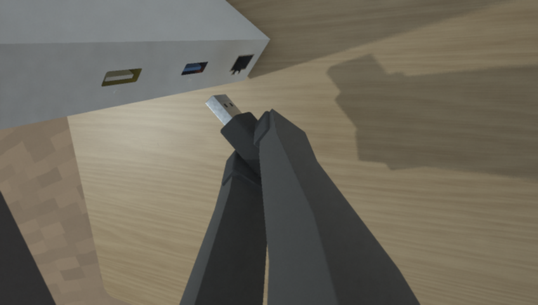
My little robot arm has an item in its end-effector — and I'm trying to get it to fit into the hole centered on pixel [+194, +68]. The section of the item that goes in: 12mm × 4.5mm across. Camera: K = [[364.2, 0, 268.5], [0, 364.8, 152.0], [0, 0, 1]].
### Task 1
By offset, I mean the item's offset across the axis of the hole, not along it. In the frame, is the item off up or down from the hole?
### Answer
down
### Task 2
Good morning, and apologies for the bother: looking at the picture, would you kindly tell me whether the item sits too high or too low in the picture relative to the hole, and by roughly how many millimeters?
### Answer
Too low, by 3 mm
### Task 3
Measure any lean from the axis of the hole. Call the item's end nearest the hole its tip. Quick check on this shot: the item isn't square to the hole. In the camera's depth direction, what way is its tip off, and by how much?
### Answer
Toward the camera, 6.2°
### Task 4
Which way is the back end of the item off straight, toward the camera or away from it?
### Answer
Away from the camera, by 6.2°.
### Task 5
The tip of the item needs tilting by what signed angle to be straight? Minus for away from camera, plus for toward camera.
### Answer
-6.2°
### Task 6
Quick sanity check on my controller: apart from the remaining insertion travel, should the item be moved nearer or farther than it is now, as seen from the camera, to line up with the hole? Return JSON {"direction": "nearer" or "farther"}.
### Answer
{"direction": "nearer"}
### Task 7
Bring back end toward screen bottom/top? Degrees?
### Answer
Toward screen top, 5.8°
